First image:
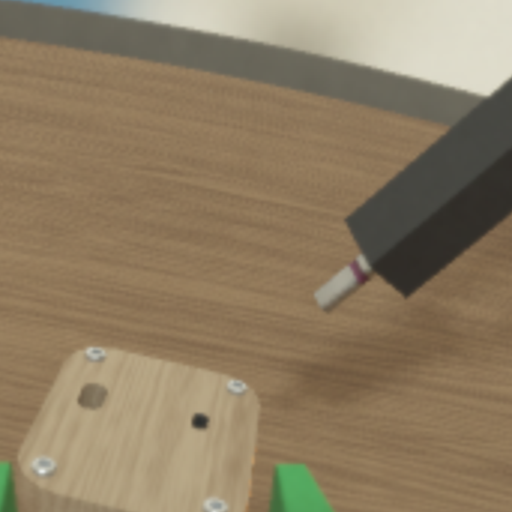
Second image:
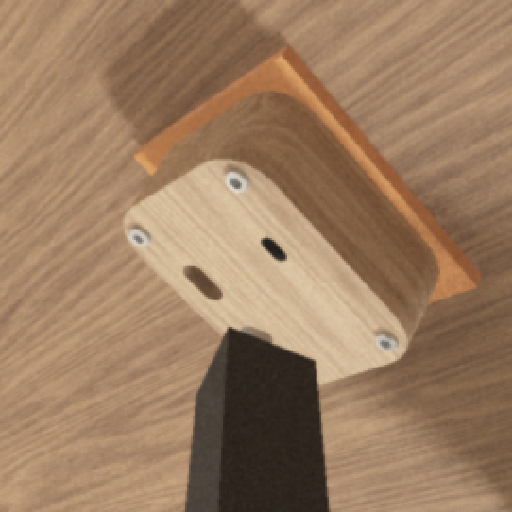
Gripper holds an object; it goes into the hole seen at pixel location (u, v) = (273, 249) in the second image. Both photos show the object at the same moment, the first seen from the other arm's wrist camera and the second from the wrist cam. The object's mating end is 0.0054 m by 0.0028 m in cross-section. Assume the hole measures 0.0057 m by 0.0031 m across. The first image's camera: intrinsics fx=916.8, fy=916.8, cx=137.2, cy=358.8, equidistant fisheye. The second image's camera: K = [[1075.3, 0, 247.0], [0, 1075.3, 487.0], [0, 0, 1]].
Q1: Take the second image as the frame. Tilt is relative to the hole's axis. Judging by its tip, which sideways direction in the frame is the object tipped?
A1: Left
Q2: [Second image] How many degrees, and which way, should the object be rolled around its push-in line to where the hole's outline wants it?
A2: 24.9° clockwise.
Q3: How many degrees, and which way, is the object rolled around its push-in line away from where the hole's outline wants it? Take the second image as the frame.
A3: 24.9° counterclockwise.
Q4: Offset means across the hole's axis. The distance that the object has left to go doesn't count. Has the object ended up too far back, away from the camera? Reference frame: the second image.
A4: No
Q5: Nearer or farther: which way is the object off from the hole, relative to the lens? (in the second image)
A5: Nearer
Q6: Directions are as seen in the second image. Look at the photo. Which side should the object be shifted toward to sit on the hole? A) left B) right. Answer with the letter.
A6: A
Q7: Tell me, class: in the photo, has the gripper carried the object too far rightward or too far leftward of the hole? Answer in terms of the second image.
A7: It has carried it too far rightward.
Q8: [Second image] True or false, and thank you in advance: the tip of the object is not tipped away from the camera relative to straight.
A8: False
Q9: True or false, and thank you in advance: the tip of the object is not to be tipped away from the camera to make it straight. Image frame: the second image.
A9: True
